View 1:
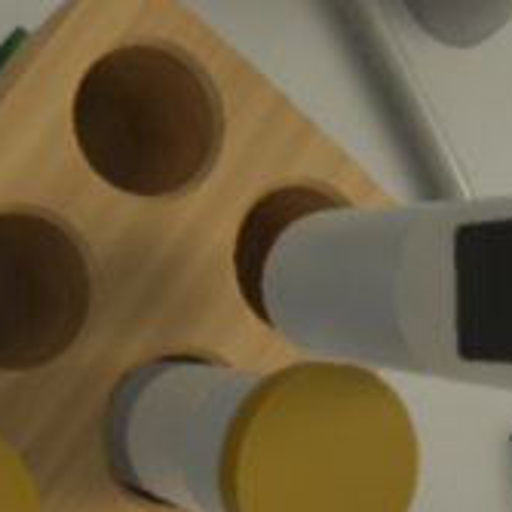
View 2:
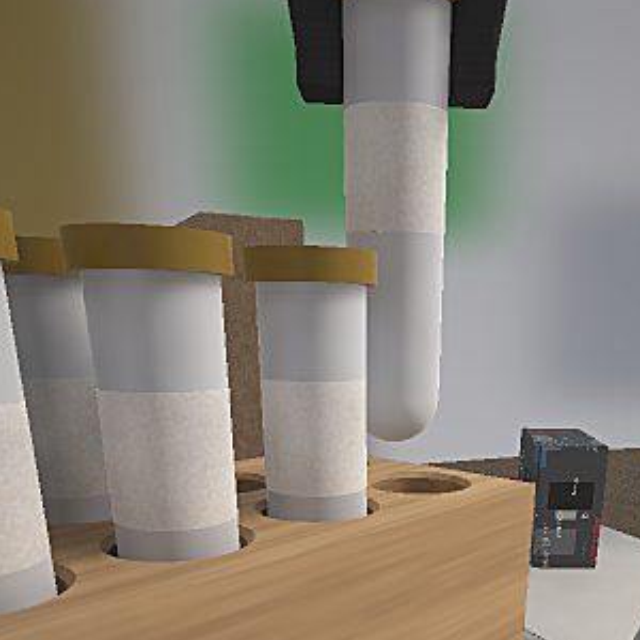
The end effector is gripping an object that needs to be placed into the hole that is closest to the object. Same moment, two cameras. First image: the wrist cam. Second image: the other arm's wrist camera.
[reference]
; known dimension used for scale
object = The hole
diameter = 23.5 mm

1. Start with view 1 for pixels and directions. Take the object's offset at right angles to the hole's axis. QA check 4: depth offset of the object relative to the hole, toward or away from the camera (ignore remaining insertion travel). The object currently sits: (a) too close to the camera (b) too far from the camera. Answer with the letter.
a
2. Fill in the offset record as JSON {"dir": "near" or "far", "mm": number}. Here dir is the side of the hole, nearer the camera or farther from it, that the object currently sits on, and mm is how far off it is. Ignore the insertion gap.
{"dir": "near", "mm": 6.2}
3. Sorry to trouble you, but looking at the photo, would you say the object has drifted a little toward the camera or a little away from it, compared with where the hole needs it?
toward
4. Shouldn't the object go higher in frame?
Yes
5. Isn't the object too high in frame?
No
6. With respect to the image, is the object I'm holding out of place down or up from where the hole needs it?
down
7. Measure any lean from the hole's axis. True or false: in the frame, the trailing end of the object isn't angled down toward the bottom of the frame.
False
